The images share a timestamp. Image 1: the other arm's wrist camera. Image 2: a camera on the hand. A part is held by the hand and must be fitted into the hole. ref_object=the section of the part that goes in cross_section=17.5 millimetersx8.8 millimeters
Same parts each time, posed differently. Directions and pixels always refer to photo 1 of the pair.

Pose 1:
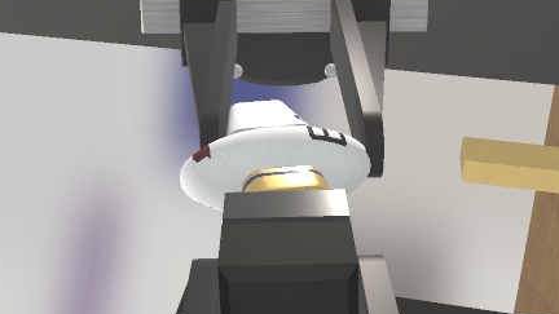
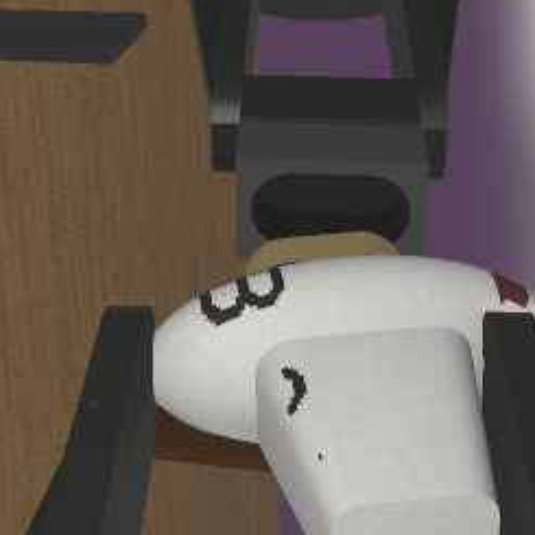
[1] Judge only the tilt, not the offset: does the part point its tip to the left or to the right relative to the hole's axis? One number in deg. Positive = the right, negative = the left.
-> 10
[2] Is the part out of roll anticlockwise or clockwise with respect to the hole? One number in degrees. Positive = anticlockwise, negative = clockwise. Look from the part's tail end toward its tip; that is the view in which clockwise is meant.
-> 2
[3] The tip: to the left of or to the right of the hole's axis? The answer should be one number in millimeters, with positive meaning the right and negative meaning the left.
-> 1
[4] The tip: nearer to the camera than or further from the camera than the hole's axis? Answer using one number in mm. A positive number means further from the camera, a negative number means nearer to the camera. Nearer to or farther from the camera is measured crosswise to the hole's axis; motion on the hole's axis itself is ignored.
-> 2
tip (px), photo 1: (290, 206)

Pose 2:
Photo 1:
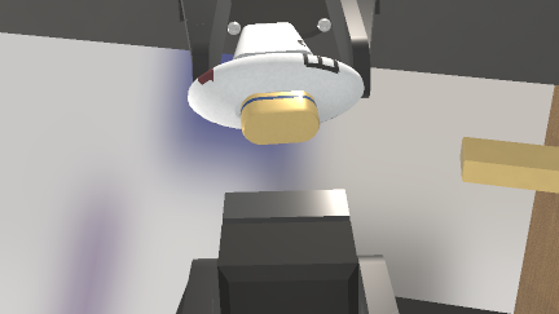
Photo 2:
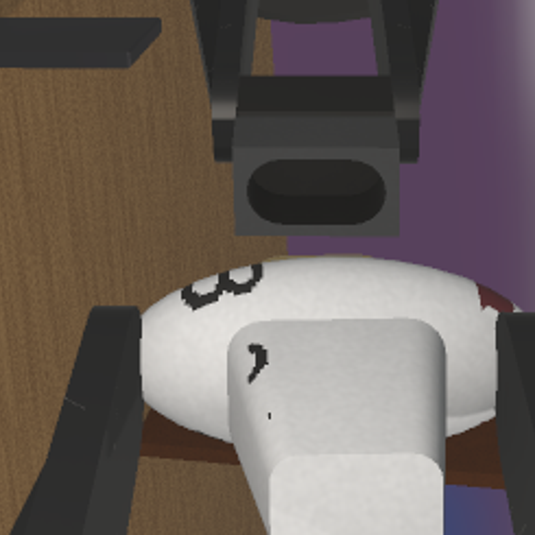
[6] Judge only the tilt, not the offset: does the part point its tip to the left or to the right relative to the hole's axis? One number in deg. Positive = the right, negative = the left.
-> 4
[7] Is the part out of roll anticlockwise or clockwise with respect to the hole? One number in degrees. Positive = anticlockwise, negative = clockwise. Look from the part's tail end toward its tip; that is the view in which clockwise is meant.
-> 0
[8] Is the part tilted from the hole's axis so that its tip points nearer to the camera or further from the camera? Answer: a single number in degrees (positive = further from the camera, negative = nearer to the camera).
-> 10
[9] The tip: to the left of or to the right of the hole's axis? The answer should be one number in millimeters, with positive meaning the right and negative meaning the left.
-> 0
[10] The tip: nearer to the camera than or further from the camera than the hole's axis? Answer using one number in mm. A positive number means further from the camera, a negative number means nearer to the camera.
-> -5
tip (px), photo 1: (281, 128)

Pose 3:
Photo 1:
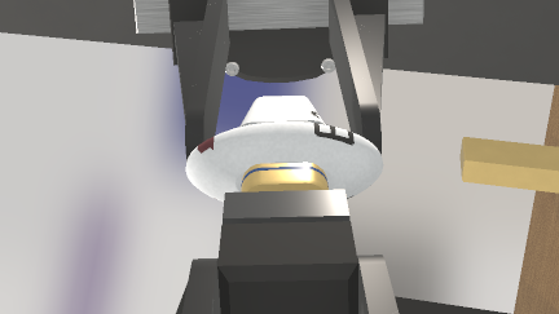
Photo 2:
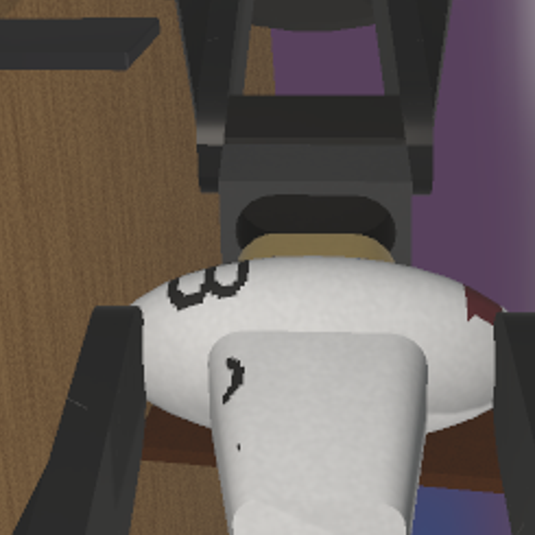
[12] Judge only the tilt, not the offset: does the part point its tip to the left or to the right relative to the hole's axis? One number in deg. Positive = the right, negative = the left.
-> 0
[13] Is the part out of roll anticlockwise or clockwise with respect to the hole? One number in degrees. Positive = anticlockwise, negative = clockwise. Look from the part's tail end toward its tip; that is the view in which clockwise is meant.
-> 0
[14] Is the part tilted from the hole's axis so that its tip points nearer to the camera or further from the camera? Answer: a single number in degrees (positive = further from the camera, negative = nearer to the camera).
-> 0
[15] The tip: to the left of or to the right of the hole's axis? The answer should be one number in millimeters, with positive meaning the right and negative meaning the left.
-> 0
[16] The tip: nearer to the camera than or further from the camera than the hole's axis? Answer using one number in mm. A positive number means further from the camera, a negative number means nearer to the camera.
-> 0
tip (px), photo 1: (285, 202)
